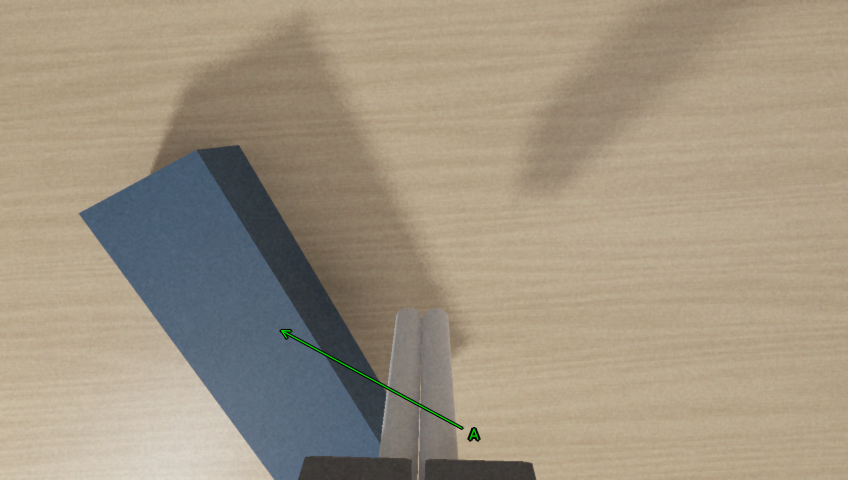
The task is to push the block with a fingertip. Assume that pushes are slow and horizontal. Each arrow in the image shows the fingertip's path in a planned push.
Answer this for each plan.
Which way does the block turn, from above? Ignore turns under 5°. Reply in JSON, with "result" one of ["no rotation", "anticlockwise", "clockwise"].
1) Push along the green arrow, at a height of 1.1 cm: {"result": "clockwise"}
